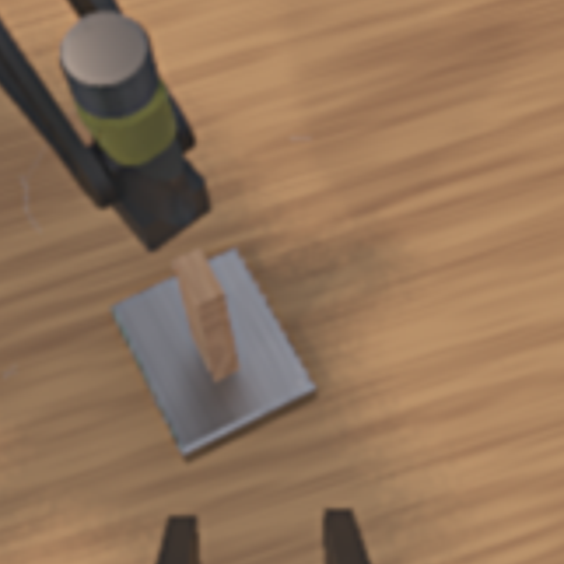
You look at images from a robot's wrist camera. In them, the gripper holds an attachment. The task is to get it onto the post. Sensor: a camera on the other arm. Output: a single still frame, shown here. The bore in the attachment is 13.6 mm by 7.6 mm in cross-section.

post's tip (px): x=198, y=276
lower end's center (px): x=151, y=194
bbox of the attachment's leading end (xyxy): [88, 136, 215, 255]
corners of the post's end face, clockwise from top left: x=172, y=260, x=199, y=247, x=224, y=292, x=196, y=306
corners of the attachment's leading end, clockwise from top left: x=88, y=180, x=151, y=136, x=215, y=209, x=151, y=255
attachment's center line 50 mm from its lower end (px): x=105, y=53
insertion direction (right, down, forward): [0.07, 0.57, 0.82]
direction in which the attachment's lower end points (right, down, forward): [0.07, 0.49, 0.87]
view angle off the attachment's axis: 29°
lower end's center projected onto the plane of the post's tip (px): x=171, y=272
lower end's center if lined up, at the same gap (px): x=179, y=199
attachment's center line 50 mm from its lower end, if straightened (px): x=107, y=30
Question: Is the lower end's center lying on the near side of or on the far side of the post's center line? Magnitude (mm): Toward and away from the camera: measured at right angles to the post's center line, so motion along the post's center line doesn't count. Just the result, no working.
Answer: far side, 2.6 mm
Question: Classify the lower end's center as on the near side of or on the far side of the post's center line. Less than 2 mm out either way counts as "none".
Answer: far side
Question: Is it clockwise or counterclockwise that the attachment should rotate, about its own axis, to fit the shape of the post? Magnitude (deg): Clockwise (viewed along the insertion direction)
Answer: clockwise, 11°
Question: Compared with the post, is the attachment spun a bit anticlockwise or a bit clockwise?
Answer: anticlockwise
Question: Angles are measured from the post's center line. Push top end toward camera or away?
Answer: away
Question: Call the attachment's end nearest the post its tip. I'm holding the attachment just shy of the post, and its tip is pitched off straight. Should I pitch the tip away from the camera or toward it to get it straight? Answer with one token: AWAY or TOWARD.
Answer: TOWARD
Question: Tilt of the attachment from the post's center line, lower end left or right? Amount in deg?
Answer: right, 1°
